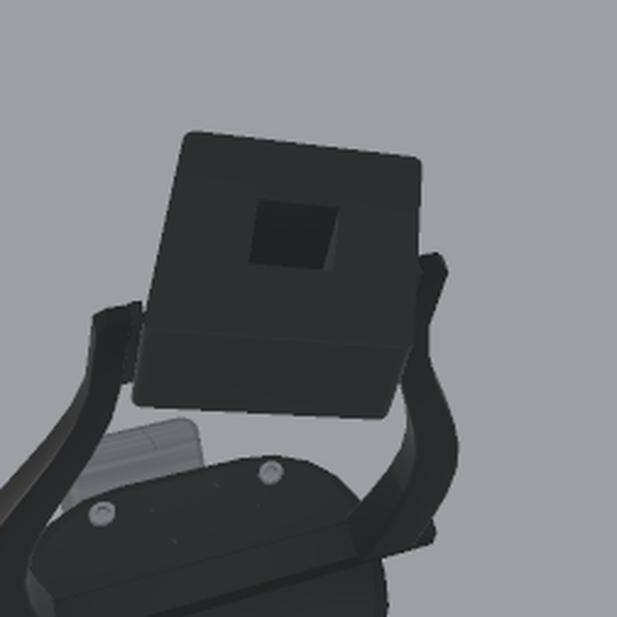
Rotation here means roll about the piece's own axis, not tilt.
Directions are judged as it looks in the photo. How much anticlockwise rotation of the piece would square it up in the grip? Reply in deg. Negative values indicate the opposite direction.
18
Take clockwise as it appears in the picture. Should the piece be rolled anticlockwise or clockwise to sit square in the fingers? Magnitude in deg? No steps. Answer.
anticlockwise, 18°
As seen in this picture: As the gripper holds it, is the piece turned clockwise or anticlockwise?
clockwise
